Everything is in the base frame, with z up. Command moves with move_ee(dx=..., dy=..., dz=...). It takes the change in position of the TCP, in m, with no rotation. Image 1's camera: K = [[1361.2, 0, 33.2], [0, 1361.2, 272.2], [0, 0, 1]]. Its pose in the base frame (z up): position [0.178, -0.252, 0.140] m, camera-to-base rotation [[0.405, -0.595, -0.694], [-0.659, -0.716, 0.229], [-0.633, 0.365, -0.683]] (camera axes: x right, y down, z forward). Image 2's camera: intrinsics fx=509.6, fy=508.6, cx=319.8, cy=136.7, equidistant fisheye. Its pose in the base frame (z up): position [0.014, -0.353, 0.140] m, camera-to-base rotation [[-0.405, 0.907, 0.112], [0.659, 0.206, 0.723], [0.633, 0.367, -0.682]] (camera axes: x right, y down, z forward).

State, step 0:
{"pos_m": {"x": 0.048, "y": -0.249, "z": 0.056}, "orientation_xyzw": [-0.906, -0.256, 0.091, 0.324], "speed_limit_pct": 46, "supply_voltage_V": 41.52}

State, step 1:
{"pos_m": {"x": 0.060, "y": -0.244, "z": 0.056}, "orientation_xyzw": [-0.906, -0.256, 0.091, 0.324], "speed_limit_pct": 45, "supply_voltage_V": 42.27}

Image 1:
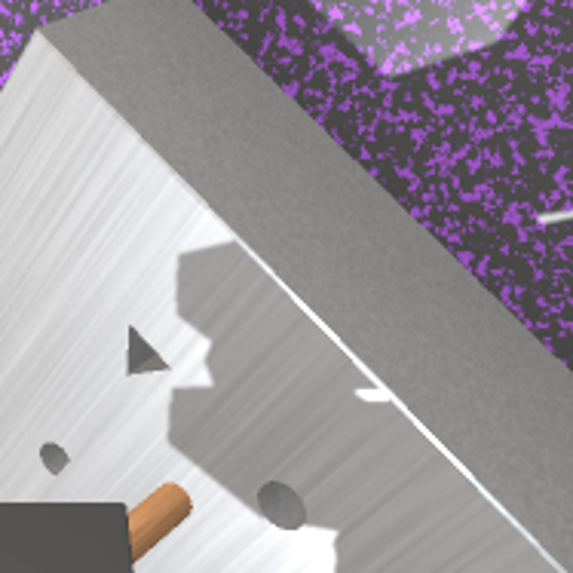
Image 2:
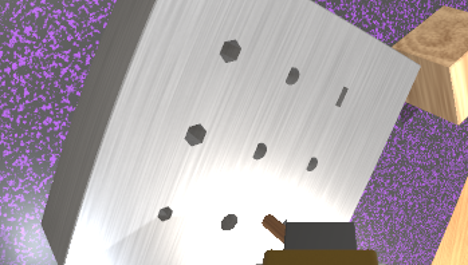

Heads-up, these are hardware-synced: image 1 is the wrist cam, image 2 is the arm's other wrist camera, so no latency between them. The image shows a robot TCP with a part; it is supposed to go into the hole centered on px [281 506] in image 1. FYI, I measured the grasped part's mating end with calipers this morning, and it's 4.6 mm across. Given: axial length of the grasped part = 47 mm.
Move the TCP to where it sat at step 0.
move_ee(dx=-0.012, dy=-0.005, dz=0.000)

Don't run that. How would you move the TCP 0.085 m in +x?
move_ee(dx=0.085, dy=0.000, dz=0.000)
